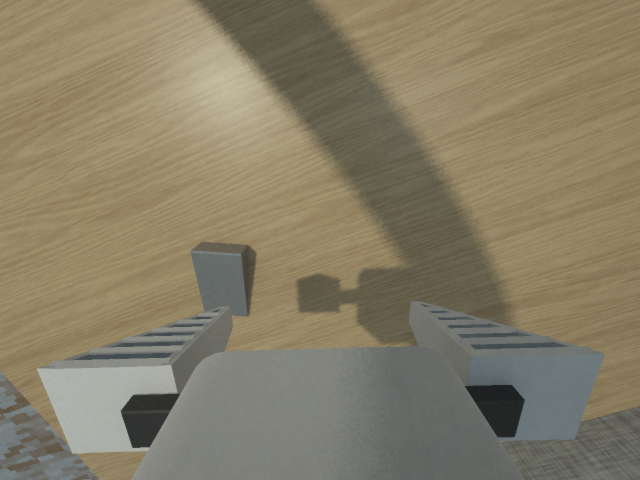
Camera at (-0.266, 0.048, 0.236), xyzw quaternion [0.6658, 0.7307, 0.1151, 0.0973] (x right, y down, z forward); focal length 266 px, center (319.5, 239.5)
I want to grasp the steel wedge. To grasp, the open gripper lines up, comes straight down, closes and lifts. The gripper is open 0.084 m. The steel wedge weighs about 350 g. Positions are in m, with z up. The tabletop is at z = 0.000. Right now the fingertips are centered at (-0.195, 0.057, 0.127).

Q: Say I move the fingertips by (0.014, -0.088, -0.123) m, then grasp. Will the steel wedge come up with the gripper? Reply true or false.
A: true
